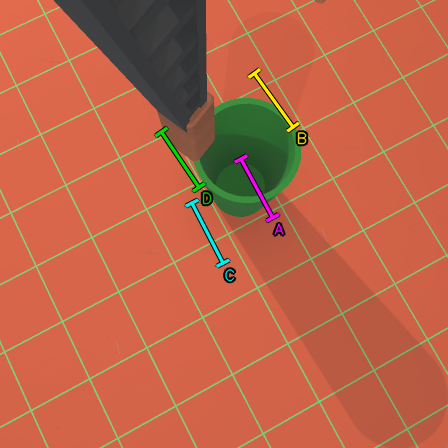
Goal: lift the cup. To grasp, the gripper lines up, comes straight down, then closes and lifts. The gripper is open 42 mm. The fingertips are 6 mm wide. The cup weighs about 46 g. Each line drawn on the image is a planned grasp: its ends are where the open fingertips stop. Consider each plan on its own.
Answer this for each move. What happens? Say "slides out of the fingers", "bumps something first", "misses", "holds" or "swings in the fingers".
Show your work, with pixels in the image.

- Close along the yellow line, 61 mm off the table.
Open fingertips: (254, 73) and (293, 127)
Way in: clear.
Between the pads: nothing. They close 5 mm to the side of it.
Answer: misses

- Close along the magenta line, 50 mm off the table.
Open fingertips: (240, 158) and (272, 217)
Way in: clear.
The fingers overlap it by 39 mm from their tips.
Width at the pads: 4 mm
Once gripped, the pads press on it head-on.
Weight: about 46 g
Center of mass: (242, 171), 27 mm horizontally from the middle of where it's gripped
The pads can hold that.
Answer: holds
